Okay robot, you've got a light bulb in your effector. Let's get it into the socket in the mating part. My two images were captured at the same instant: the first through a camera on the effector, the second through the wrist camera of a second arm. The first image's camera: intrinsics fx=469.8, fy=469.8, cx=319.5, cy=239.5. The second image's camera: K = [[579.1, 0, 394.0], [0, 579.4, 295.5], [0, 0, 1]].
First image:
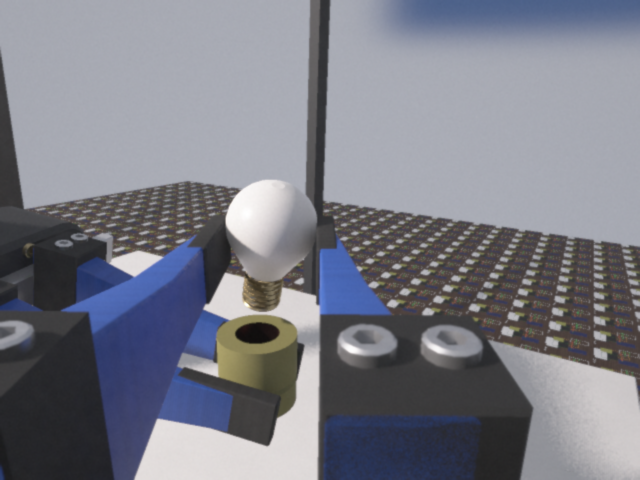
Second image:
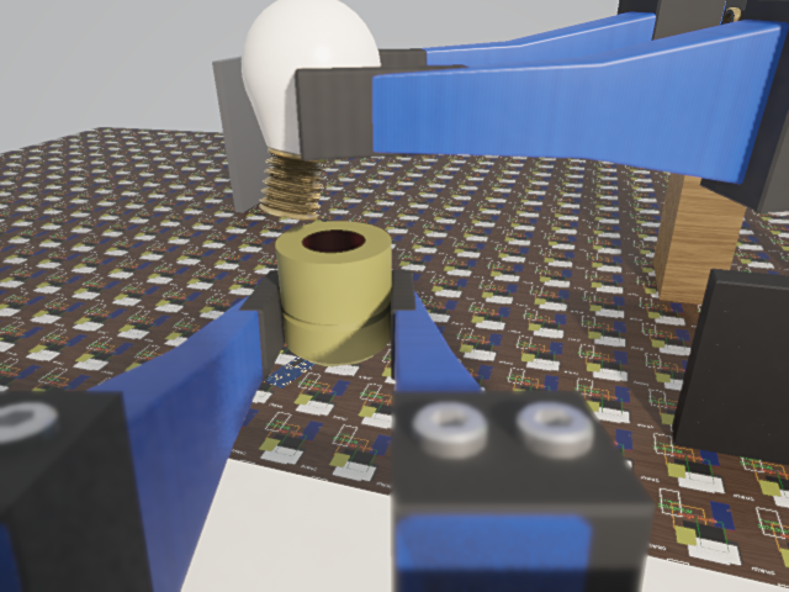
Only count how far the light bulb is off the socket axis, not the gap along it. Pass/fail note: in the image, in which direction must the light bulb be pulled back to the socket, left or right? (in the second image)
Right
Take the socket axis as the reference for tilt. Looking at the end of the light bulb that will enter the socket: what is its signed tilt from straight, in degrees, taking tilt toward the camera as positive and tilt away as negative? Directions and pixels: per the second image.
10°
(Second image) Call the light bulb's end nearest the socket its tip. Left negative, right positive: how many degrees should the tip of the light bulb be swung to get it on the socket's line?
14°
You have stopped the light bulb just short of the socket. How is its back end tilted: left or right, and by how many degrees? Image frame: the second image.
Right, 14°
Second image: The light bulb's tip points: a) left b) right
a
